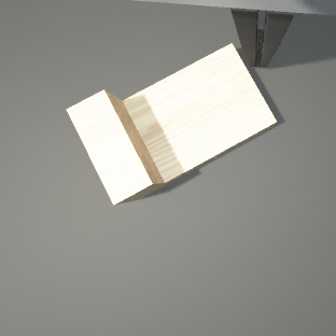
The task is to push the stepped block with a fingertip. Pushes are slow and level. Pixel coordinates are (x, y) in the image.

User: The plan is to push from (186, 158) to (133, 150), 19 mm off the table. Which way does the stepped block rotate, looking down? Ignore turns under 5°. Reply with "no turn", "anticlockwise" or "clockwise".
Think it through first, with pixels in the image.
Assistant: In the image, it goes mostly left.
The center of mass is at (164, 129).
The push's line passes below the center of mass.
Pushing left, below the center of mass, turns it clockwise.
Answer: clockwise
